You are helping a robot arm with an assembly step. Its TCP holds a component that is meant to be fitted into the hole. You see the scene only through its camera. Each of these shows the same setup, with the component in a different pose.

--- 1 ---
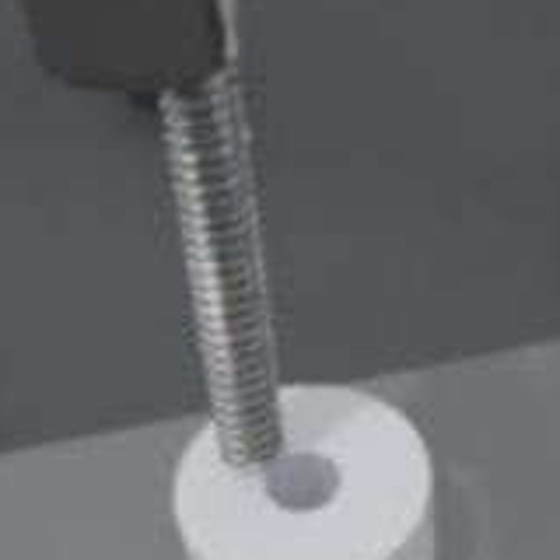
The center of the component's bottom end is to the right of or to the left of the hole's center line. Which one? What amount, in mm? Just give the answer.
3.1 mm left

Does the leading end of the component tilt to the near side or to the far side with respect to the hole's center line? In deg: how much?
12° to the near side

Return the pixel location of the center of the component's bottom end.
[253, 451]

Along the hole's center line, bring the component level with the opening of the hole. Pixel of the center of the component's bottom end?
[254, 456]

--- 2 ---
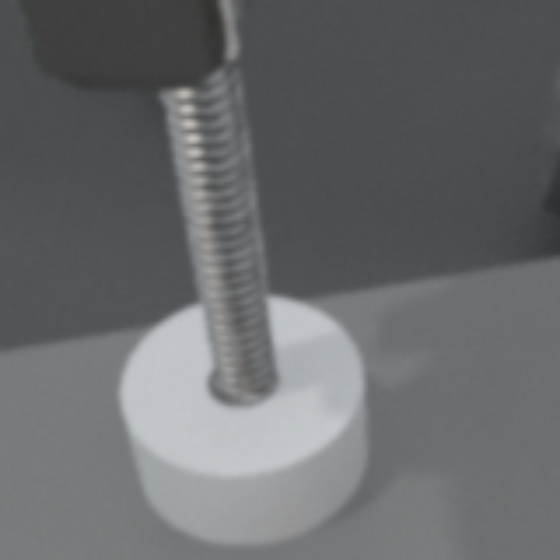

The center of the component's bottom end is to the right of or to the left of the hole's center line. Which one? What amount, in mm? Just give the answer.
0.3 mm right

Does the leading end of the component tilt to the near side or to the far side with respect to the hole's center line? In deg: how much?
0°

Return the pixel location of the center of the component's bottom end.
[247, 380]

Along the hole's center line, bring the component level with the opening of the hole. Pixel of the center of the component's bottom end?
[247, 381]

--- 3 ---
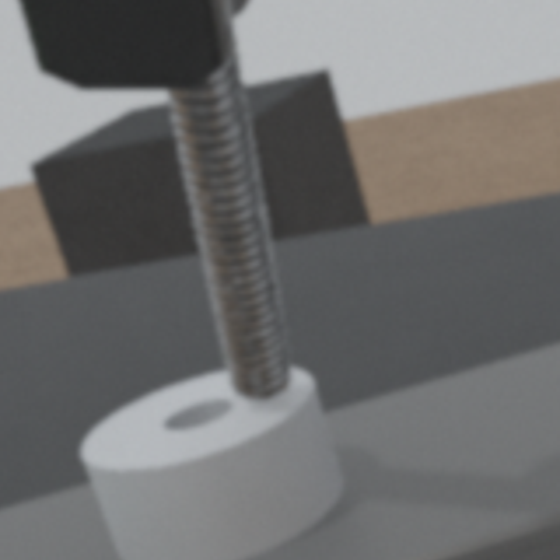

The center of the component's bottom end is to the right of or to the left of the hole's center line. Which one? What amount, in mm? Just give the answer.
5.5 mm right

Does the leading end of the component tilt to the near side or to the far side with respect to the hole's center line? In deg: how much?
30° to the far side

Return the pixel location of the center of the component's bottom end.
[261, 379]

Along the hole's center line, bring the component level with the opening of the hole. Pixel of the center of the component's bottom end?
[268, 400]

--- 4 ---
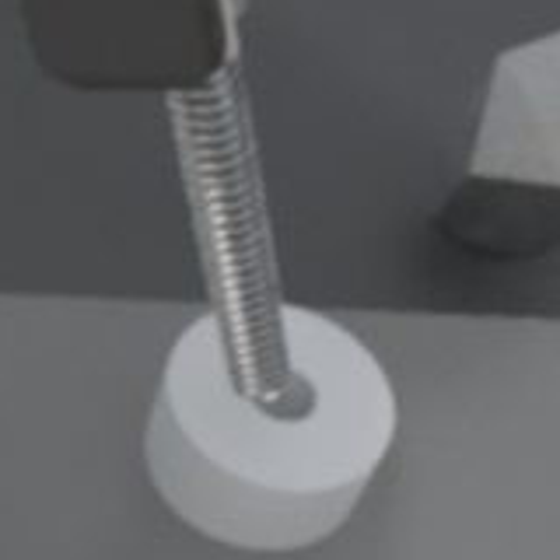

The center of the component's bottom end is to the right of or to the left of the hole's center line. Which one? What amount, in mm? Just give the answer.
2.0 mm left

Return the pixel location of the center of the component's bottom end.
[261, 379]

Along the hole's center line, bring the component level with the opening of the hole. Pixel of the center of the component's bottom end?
[252, 402]

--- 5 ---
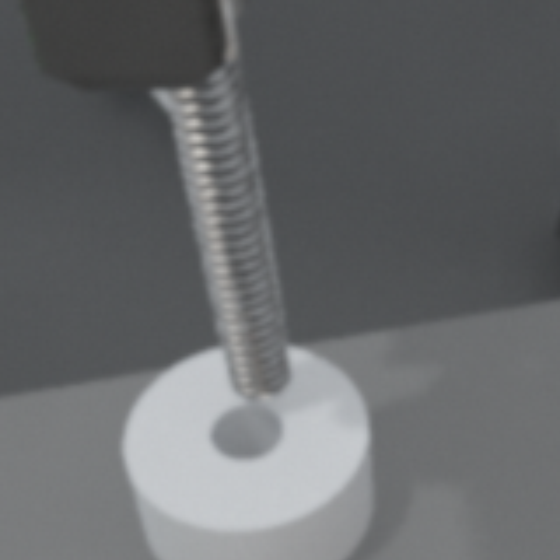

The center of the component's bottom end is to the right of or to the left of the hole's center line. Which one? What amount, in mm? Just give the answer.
1.7 mm right

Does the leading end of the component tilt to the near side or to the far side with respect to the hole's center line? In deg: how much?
0°

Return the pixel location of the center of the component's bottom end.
[261, 379]

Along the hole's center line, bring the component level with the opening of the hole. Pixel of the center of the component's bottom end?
[264, 397]

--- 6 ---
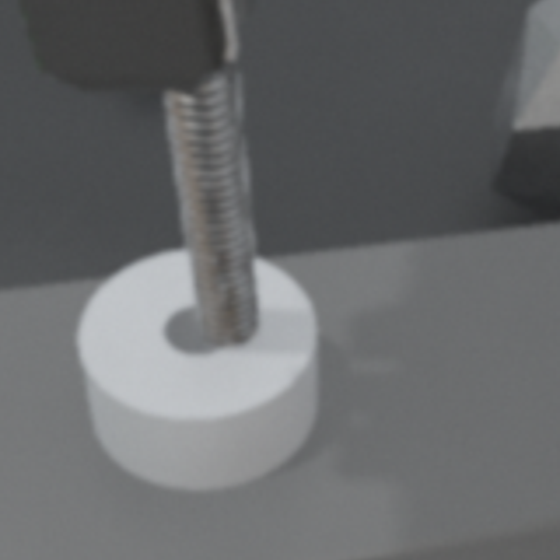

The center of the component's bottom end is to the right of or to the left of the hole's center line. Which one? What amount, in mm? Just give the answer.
2.5 mm right

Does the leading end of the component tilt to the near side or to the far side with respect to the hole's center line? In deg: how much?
8° to the far side

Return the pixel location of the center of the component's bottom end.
[230, 325]

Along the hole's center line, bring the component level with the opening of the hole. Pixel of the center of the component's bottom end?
[230, 329]

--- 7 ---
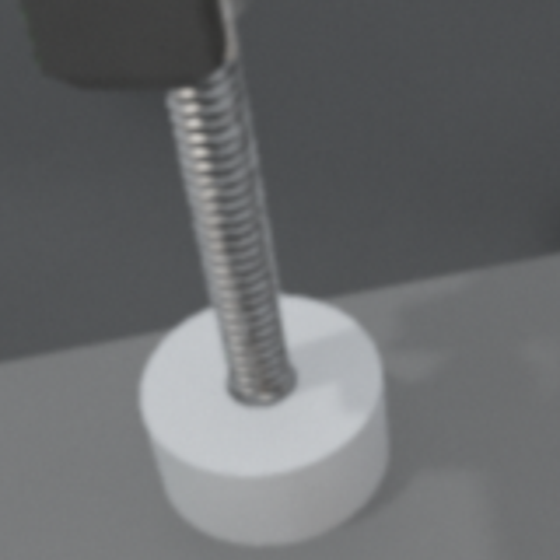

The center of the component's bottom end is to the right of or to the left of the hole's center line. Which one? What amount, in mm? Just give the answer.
0.0 mm

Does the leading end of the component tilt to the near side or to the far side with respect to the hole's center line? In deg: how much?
0°

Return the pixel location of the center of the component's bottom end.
[261, 379]

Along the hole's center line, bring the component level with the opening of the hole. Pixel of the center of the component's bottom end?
[261, 381]
